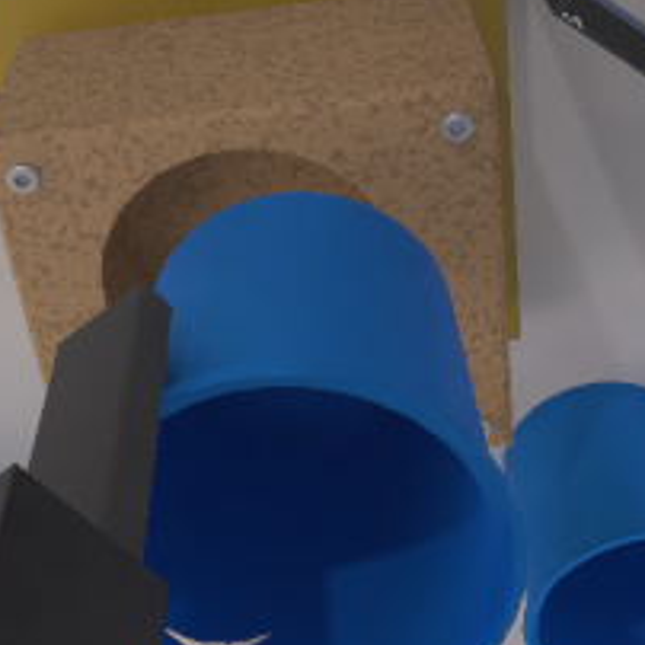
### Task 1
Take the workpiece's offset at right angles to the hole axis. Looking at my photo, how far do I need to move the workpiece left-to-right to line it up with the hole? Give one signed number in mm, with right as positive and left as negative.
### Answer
-6.8 mm
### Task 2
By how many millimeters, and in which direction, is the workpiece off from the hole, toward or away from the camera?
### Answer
5.4 mm toward the camera
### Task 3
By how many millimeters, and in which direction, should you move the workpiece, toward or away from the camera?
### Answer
5.4 mm away from the camera
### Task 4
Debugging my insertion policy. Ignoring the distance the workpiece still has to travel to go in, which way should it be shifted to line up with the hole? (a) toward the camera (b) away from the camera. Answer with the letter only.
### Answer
b
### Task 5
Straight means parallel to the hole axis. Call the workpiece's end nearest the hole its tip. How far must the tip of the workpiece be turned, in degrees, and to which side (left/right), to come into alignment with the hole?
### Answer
3 degrees, left
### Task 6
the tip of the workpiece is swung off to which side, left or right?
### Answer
right
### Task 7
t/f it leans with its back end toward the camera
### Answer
true
